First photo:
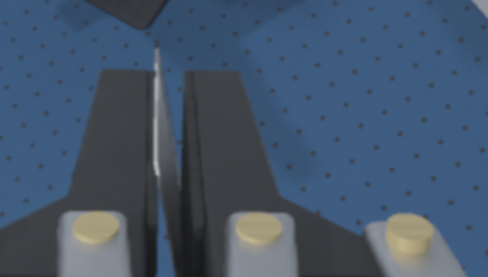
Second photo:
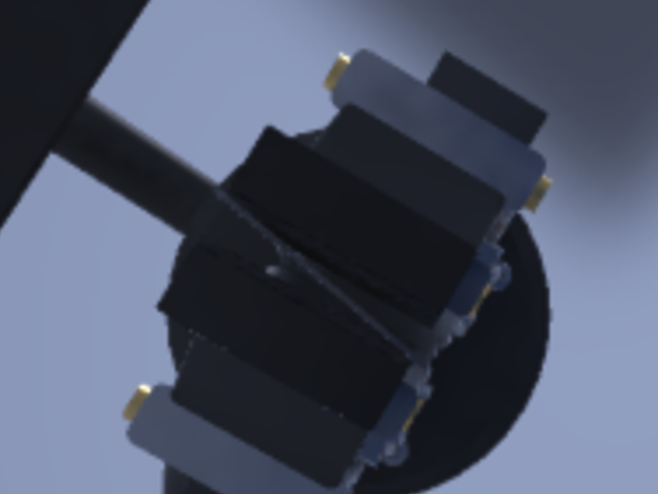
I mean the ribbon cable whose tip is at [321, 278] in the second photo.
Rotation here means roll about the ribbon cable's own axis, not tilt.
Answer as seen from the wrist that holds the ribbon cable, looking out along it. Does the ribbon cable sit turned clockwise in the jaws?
no
